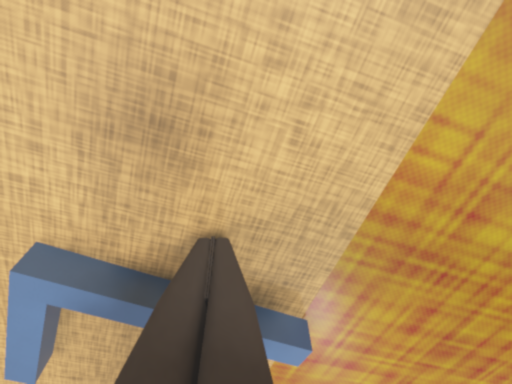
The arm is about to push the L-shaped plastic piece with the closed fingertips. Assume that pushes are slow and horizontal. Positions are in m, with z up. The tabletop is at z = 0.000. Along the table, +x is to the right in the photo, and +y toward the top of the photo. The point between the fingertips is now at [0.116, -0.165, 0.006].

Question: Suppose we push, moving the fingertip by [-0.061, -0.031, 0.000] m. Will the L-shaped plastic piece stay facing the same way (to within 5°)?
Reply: No

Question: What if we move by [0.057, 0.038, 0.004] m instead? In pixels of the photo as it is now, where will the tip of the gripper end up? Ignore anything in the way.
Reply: [375, 168]

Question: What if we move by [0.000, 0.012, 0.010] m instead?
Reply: [209, 241]
